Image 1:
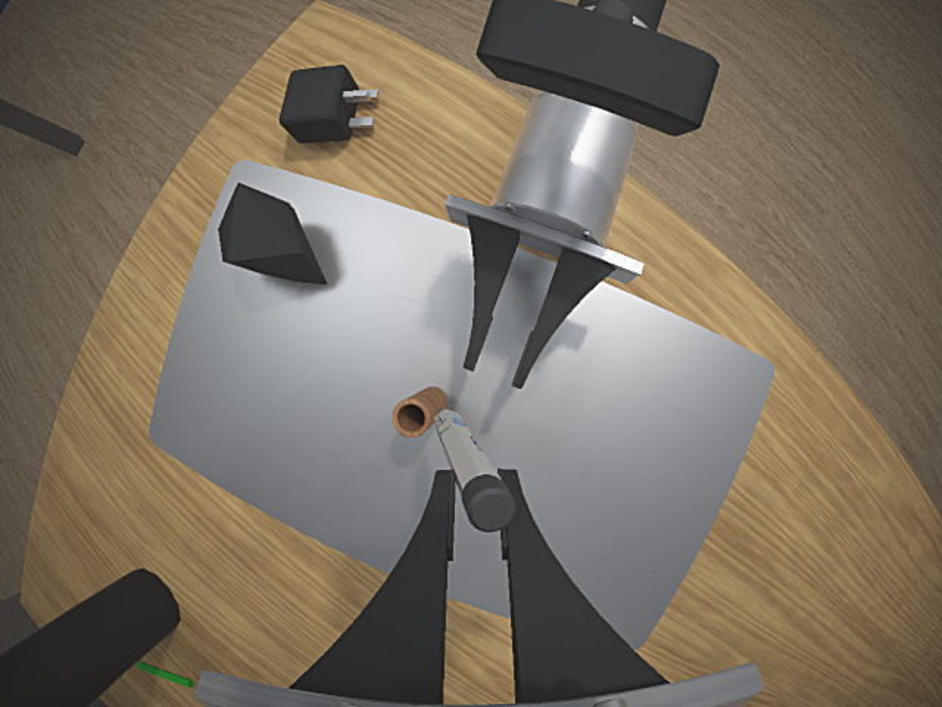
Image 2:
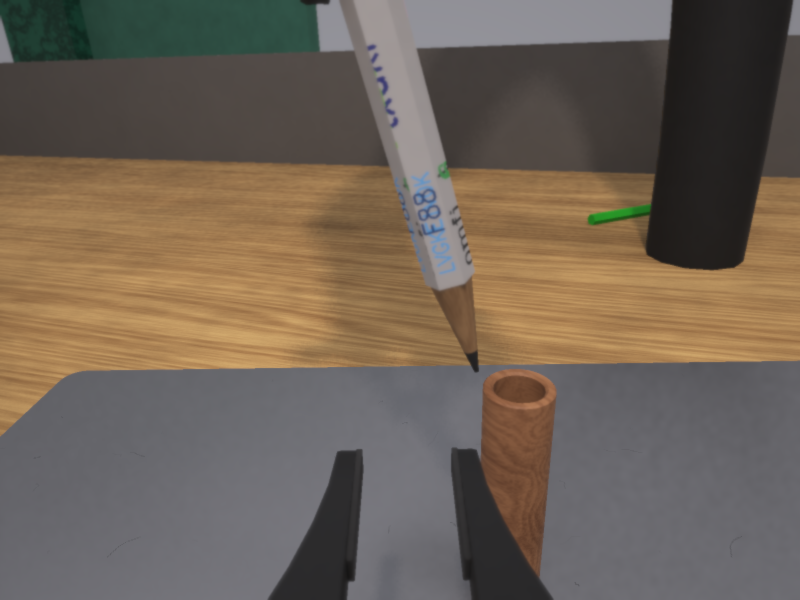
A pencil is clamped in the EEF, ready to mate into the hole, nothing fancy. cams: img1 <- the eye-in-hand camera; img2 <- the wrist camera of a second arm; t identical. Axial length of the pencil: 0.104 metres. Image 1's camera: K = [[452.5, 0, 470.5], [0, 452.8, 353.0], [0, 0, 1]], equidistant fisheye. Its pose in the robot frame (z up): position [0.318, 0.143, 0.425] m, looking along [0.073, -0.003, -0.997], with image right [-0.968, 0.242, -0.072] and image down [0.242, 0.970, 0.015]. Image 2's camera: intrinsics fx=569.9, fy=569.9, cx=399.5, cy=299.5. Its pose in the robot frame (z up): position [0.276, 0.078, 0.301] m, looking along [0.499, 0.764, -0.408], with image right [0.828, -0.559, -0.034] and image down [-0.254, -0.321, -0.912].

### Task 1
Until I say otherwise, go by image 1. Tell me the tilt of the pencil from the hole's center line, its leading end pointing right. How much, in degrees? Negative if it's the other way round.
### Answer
-14
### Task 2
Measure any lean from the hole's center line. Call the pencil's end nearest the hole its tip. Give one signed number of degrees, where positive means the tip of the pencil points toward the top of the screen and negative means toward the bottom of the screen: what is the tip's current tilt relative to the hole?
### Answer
5
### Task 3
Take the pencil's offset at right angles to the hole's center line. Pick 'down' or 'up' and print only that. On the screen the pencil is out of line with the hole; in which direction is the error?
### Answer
up
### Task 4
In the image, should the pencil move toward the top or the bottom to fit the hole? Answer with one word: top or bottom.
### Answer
bottom
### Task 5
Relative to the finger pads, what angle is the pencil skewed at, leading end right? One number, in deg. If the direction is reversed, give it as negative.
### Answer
-10
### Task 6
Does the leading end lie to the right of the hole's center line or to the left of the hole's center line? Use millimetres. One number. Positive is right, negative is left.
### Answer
15.7
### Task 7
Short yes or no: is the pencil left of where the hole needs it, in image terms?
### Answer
No
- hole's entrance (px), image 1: (410, 418)
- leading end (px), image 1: (440, 408)
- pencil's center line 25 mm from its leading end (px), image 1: (447, 422)
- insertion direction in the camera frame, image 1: [0.07, -0.02, 1.00]
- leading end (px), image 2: (476, 371)
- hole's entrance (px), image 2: (519, 386)
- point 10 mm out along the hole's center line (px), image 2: (521, 352)
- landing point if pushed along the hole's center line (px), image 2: (475, 415)
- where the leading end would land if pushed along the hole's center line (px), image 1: (444, 405)
